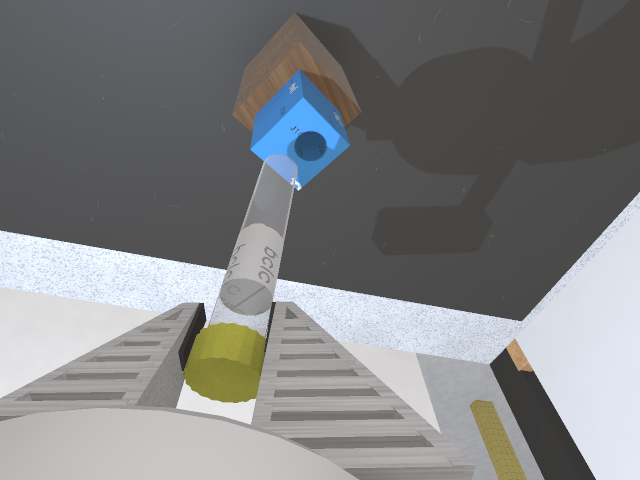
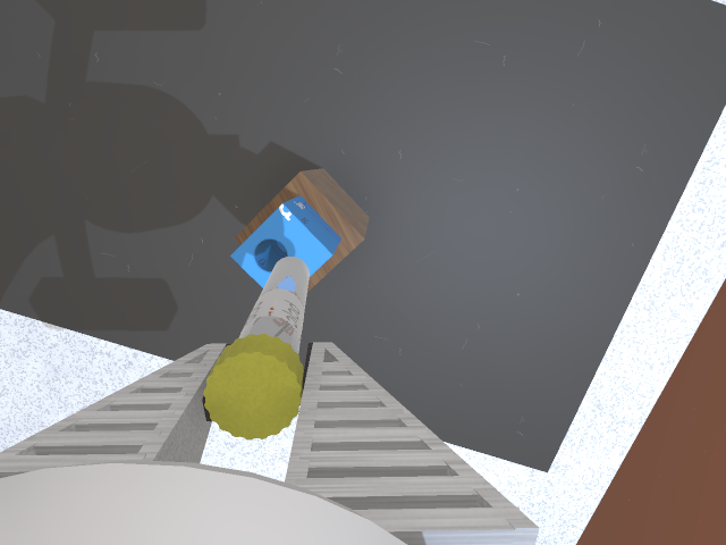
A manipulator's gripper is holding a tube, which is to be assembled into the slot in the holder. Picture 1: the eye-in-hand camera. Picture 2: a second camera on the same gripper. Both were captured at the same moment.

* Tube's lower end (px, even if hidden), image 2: (291, 273)
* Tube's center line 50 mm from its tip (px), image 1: (262, 236)

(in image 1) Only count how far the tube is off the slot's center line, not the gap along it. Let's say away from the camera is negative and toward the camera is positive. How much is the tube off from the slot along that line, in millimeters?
+3 mm
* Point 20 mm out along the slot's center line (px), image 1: (313, 165)
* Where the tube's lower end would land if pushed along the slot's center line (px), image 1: (280, 144)
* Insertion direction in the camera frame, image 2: [0.04, -0.24, 0.97]

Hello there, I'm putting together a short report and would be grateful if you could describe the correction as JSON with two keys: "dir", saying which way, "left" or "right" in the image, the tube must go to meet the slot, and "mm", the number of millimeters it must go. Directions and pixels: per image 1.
{"dir": "right", "mm": 15}

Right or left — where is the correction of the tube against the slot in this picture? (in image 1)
Right
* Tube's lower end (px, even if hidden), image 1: (280, 168)
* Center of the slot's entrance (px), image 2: (270, 256)
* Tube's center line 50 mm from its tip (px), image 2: (280, 309)
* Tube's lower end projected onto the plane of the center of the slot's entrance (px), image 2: (301, 260)
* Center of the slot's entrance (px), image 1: (310, 147)

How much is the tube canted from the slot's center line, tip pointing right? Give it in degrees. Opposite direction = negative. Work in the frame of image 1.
+7
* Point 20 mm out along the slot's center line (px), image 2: (259, 265)
